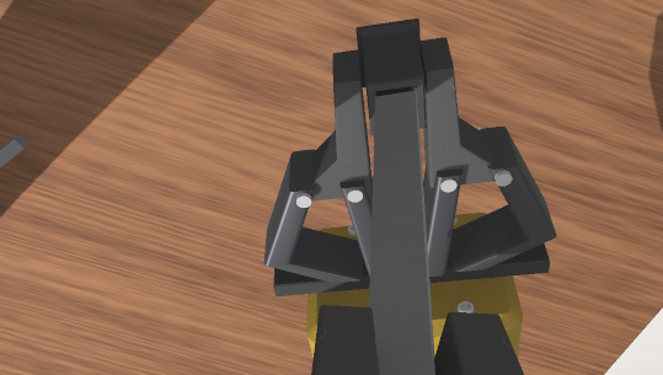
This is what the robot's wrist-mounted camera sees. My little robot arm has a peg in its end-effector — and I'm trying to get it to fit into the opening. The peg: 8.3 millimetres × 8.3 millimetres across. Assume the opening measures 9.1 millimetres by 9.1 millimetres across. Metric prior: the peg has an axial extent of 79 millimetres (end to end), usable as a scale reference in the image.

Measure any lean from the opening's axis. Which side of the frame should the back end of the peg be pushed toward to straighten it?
Right
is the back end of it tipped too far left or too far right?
left
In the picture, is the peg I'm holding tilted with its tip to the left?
No
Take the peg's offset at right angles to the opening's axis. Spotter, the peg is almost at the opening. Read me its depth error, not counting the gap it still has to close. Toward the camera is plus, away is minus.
+7.9 mm
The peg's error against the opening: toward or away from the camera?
Toward
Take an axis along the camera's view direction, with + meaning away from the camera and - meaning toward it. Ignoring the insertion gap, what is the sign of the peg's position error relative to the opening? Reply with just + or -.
-
